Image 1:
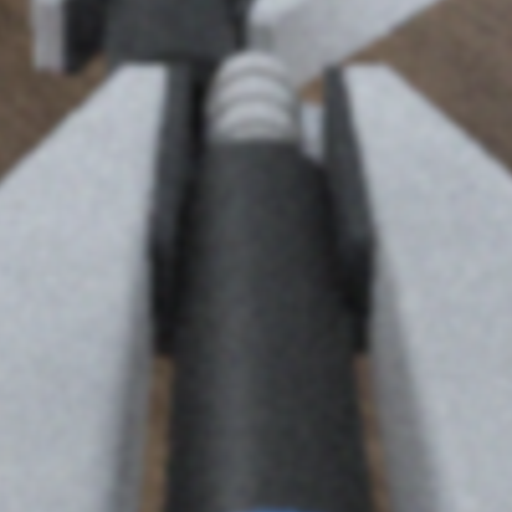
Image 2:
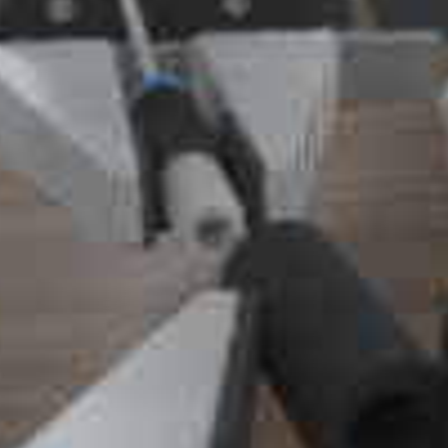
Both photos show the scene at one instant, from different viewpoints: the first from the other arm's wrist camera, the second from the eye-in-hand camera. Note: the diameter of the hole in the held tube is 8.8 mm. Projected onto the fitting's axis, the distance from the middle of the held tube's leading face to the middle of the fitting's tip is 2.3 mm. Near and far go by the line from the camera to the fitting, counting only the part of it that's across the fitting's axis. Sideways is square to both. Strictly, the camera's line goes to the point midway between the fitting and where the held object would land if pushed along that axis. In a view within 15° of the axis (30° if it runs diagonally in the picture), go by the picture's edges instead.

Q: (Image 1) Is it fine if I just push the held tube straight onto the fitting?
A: No. Swing the held tube's rear end 5° right and 4° towards the camera, pivoting on its leading end. Move the held tube 7 mm right and 5 mm towards the camera. Then push it straight on.
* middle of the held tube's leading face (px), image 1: (178, 120)
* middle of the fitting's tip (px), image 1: (253, 85)
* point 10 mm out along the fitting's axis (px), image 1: (252, 41)
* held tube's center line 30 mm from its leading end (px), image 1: (165, 18)
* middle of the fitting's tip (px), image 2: (212, 234)
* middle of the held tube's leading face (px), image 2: (279, 277)
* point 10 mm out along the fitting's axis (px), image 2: (225, 266)
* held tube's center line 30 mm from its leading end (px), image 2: (378, 415)
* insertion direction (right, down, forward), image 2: [-0.27, -0.24, 0.93]
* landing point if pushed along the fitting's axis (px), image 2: (275, 270)
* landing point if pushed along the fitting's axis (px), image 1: (177, 131)
